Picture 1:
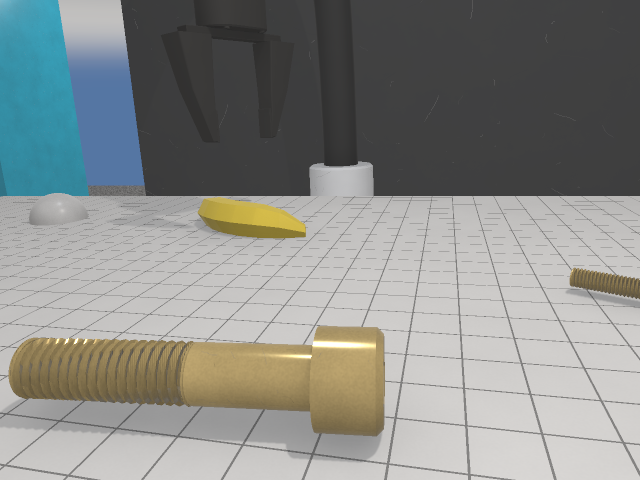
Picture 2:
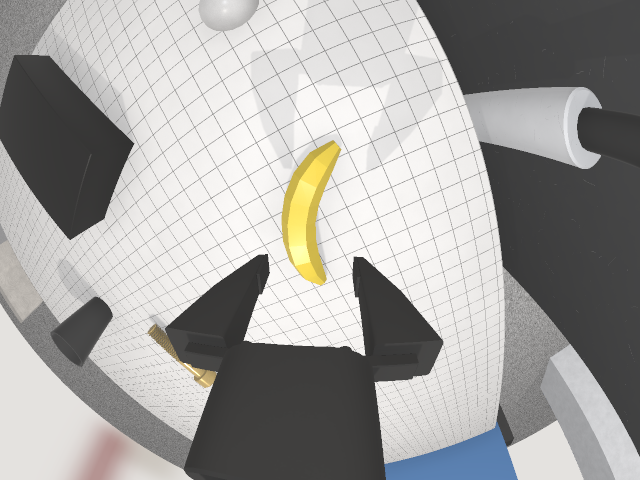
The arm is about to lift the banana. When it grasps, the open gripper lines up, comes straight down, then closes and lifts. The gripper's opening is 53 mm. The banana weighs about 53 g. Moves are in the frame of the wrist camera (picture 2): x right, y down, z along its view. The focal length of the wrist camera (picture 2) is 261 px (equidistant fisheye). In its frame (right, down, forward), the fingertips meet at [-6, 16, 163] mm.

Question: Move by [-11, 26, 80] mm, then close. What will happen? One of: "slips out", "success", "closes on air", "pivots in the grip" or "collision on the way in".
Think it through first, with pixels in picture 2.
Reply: Open fingertips: [273, 283] and [329, 284]
Their height above the table: 13 mm
Way in: clear.
The fingers overlap it by 4 mm from their tips.
They meet a corner or a slope.
That's too steep for friction to hold.
Answer: slips out

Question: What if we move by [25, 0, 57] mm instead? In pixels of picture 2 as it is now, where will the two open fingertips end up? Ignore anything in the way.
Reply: [311, 257] and [373, 258]

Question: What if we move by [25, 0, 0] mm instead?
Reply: [307, 263] and [391, 265]

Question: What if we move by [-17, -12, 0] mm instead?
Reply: [242, 245] and [325, 247]

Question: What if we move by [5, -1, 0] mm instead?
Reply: [276, 262] and [360, 264]
